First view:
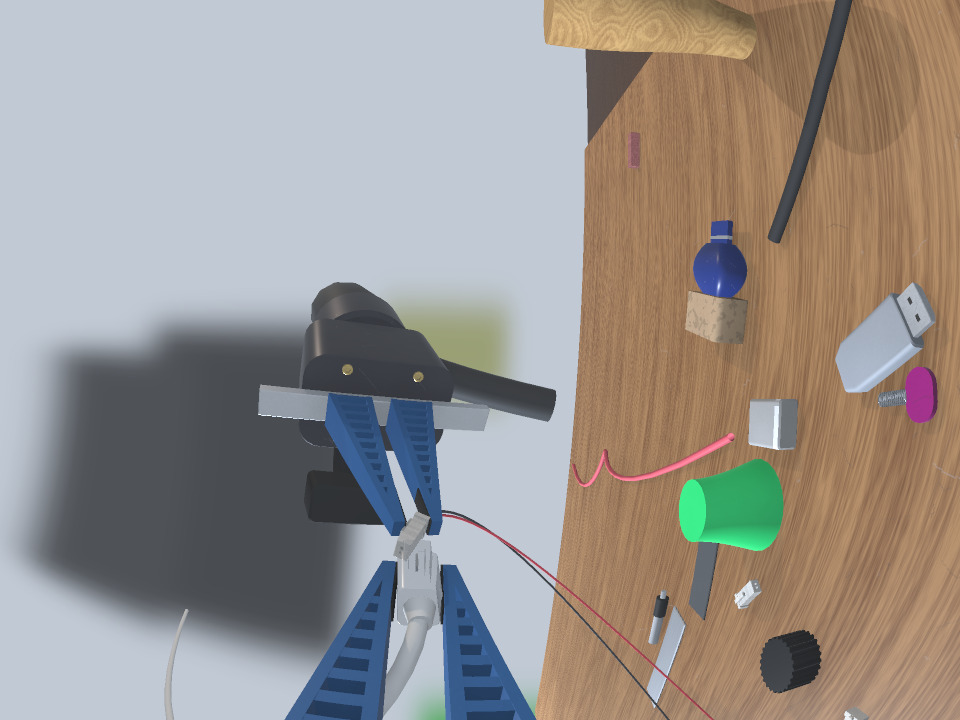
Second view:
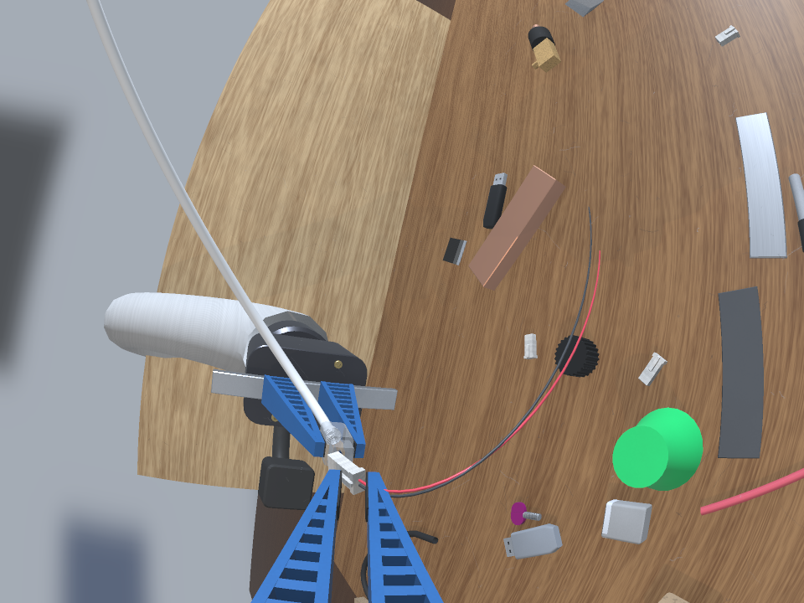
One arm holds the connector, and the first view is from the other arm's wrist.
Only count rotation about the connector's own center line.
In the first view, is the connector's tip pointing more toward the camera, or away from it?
Toward

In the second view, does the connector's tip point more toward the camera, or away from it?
Away
